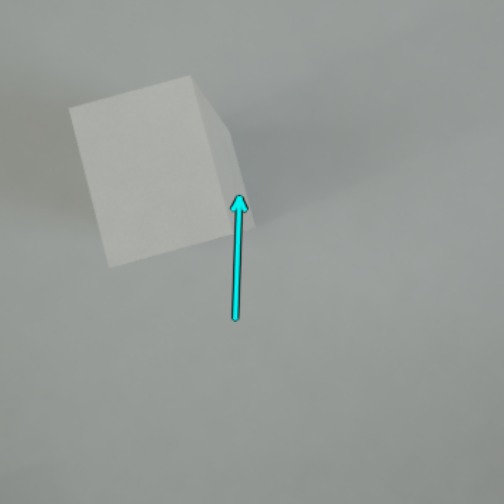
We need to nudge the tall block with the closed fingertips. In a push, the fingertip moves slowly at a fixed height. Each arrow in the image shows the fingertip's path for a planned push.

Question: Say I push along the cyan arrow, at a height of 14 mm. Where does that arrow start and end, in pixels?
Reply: From (235, 318) to (239, 198)

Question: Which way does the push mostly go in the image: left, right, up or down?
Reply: up

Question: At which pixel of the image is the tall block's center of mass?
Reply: (184, 182)

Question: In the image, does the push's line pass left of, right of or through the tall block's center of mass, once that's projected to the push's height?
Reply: Right of it

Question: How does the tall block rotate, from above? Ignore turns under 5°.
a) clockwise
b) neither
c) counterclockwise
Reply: c
